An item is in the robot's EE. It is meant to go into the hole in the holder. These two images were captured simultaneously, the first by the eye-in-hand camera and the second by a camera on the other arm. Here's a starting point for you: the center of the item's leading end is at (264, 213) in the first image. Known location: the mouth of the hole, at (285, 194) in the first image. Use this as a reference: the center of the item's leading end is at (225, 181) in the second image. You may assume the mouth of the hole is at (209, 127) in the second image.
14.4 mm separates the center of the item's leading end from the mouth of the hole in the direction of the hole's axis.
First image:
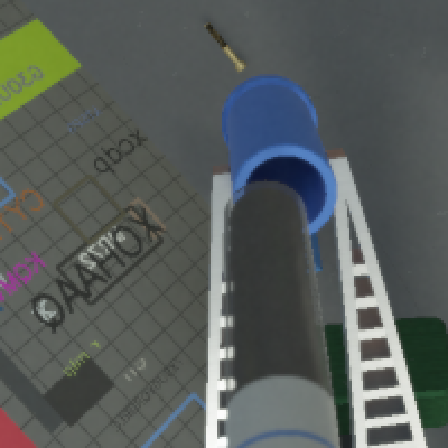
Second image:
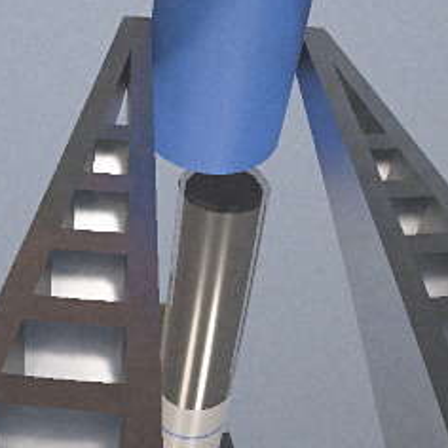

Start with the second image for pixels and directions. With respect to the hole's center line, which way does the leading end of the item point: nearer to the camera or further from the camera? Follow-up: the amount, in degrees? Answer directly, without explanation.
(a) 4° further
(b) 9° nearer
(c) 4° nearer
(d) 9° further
d
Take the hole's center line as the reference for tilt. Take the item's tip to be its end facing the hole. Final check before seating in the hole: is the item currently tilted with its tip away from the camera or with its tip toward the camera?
It is tilted with its tip 9° away from the camera.
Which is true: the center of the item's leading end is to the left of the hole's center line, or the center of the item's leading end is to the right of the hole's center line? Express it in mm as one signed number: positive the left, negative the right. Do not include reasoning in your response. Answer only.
-4.3
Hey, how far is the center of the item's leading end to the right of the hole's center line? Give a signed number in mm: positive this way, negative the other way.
4.3
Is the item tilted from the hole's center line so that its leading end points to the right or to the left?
Left
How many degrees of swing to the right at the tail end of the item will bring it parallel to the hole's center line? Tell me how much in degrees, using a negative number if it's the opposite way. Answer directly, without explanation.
-4
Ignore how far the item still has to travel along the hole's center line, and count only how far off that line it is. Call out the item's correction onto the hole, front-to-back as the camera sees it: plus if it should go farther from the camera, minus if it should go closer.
-3.3 mm
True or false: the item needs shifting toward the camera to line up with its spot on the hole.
True
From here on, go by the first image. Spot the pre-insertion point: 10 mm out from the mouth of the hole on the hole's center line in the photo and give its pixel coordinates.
(289, 212)
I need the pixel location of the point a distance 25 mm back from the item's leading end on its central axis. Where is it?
(271, 290)
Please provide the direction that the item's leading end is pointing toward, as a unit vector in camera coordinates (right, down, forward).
[0.03, -0.68, 0.73]
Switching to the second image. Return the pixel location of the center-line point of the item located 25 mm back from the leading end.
(210, 283)
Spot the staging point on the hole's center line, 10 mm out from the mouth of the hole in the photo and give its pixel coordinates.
(201, 171)
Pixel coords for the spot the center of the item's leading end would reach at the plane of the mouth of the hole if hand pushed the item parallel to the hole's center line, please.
(238, 119)
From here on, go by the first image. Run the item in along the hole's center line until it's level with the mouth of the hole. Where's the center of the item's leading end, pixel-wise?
(260, 187)
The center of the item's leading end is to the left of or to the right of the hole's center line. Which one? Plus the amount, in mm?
4.8 mm left
